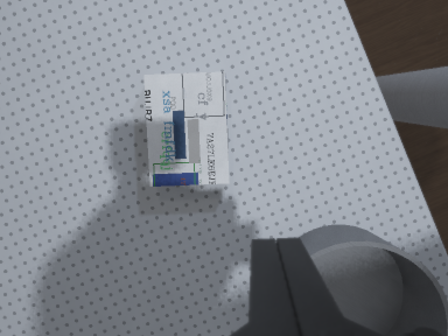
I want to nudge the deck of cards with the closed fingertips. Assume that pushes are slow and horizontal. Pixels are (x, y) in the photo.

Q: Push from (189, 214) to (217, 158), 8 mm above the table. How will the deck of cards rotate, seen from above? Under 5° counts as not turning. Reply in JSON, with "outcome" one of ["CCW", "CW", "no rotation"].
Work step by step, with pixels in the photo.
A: In the photo, it goes mostly up.
The center of mass is at (188, 128).
The push's line passes right of the center of mass.
Pushing up, right of the center of mass, turns it counterclockwise.
Answer: {"outcome": "CCW"}
